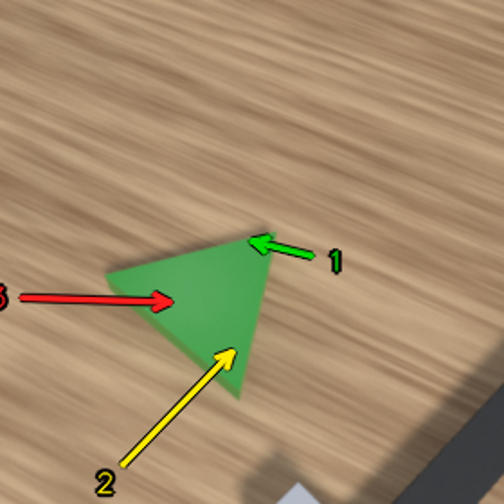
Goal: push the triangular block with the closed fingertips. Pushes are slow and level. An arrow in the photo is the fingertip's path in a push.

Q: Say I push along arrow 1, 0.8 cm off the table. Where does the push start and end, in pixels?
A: From [311, 255] to [252, 241]

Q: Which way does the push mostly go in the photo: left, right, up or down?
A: left

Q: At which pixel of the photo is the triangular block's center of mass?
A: [207, 303]

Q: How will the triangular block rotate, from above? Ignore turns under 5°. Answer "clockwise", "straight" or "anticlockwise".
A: anticlockwise
